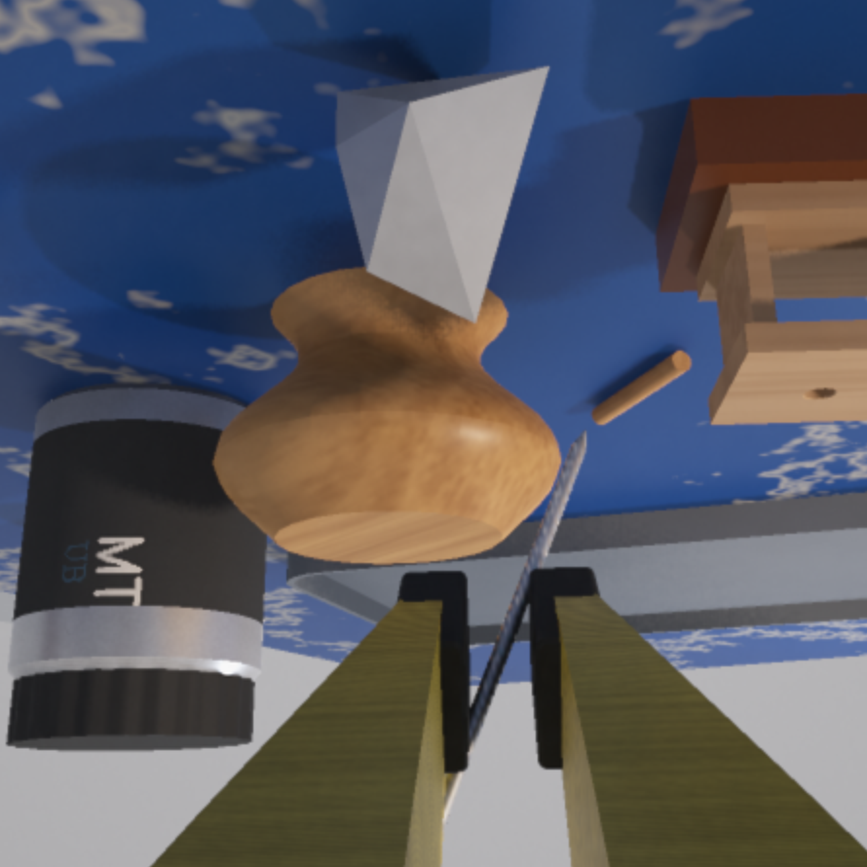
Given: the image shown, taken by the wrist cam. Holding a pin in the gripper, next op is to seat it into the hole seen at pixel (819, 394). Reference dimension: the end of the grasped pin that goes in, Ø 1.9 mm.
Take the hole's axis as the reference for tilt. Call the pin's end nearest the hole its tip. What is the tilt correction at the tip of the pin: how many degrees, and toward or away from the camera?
20° toward the camera
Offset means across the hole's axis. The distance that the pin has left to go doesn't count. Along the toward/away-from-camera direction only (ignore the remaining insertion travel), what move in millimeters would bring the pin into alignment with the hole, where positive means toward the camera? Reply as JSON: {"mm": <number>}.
{"mm": -14.0}
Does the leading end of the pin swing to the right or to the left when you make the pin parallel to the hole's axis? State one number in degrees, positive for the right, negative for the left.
-18
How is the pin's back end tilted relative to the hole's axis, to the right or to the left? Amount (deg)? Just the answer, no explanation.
18° left
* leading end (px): (585, 430)
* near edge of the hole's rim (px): (820, 388)
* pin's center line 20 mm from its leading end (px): (534, 563)
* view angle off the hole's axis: 71°
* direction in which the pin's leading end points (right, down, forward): [0.33, -0.76, 0.55]
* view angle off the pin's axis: 56°
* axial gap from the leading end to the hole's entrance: 0.68 cm
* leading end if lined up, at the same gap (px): (826, 442)
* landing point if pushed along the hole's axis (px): (582, 380)
